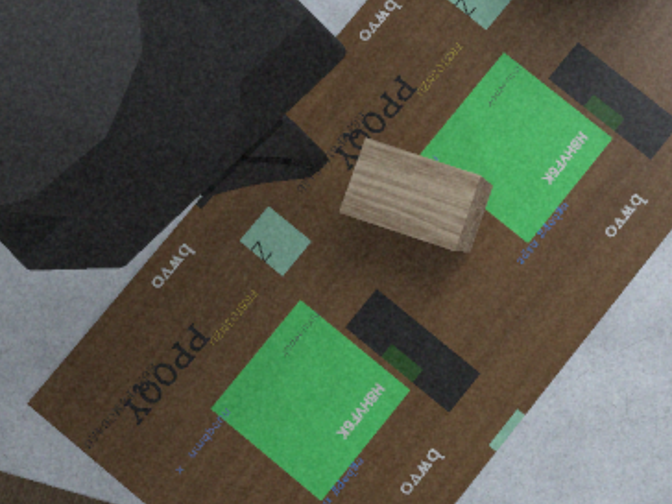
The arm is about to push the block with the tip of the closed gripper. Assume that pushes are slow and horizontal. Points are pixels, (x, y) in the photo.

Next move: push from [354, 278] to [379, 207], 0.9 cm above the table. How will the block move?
It slides, and turns clockwise by about 25° (seen from above).
